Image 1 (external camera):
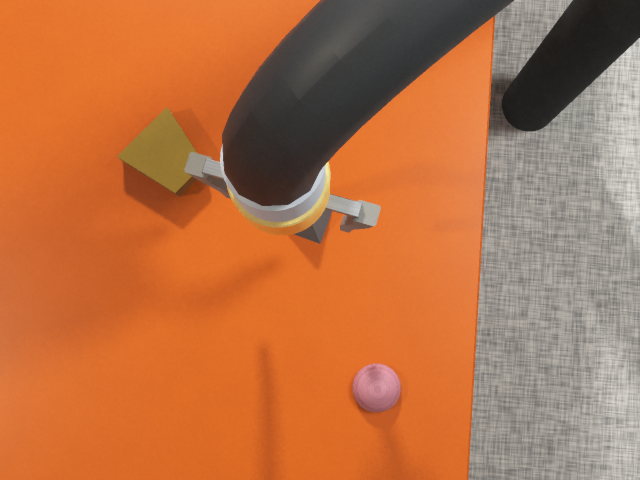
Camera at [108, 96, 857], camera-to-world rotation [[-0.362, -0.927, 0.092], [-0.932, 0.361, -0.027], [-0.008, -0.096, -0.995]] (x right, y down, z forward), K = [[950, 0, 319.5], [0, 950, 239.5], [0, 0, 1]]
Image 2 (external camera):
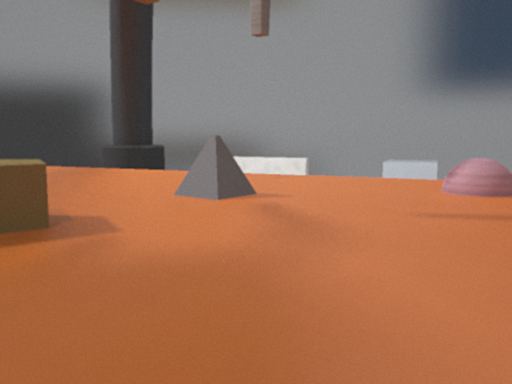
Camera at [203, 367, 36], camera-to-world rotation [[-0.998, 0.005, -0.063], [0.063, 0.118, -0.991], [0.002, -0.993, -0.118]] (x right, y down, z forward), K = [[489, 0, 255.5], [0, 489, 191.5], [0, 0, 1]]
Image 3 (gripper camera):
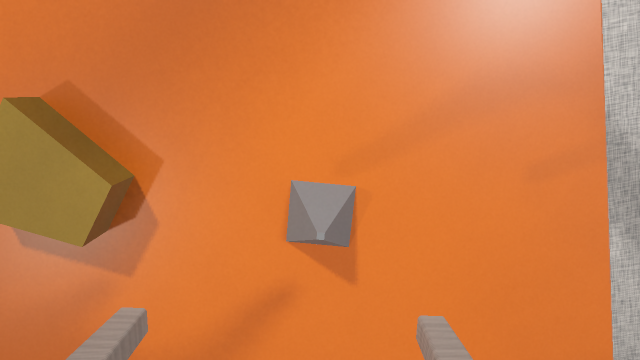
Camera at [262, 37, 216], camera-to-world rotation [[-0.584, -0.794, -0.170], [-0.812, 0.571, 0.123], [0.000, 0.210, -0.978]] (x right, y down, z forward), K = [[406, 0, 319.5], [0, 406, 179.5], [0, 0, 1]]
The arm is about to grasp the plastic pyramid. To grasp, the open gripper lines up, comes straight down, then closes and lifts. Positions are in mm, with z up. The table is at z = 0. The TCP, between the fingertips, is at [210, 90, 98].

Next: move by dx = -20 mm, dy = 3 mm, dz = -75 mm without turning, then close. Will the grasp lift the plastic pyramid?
No
